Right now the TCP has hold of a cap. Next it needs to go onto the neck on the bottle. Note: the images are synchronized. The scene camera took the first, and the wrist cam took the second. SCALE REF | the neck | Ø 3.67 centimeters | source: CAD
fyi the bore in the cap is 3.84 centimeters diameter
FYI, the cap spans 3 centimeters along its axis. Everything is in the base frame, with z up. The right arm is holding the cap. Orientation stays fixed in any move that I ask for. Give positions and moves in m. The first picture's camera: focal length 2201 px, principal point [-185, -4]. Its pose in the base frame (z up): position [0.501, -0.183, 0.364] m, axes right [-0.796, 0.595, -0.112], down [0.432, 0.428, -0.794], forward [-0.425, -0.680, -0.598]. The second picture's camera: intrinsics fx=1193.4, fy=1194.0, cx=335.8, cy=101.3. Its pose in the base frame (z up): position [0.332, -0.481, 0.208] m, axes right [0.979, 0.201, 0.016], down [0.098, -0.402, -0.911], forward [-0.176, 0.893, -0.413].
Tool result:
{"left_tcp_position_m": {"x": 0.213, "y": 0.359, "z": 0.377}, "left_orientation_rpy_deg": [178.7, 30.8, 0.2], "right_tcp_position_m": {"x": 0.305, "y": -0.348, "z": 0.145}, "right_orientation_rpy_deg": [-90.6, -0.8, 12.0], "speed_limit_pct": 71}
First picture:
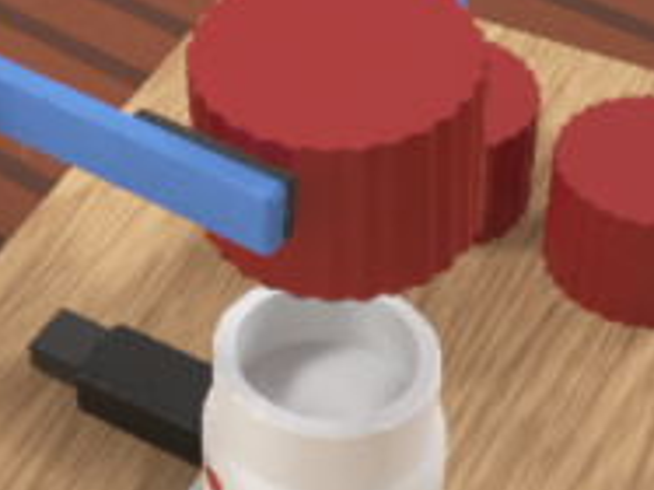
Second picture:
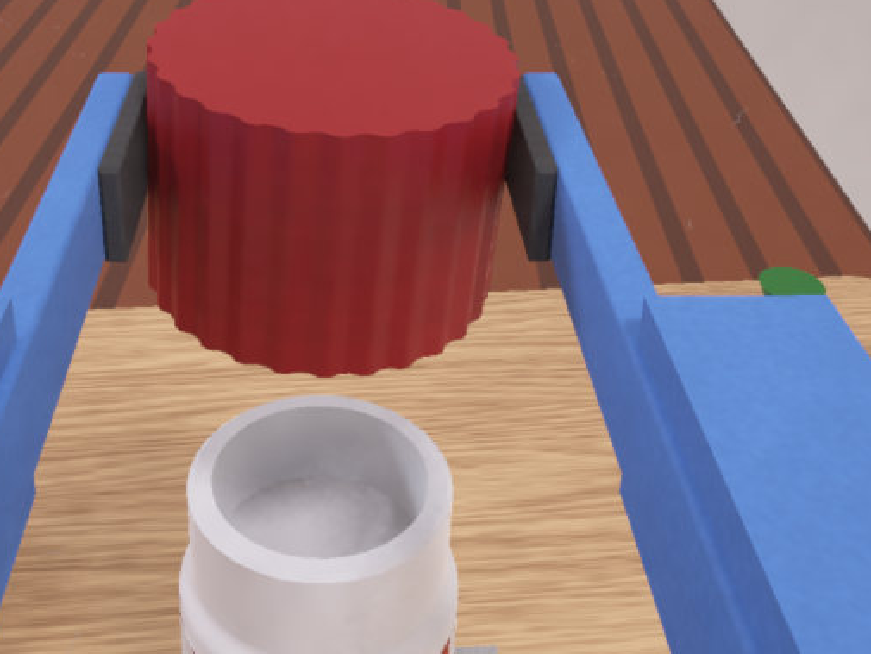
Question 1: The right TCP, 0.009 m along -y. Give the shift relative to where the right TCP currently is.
{"x": 0.000, "y": -0.009, "z": 0.000}
